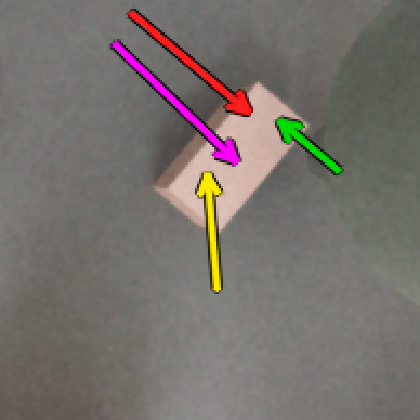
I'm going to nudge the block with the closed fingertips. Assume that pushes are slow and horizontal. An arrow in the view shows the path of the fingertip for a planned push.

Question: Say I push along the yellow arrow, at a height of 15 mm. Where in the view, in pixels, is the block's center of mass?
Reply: (226, 157)

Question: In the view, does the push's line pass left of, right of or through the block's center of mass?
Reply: Left of it

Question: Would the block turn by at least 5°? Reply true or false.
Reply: true
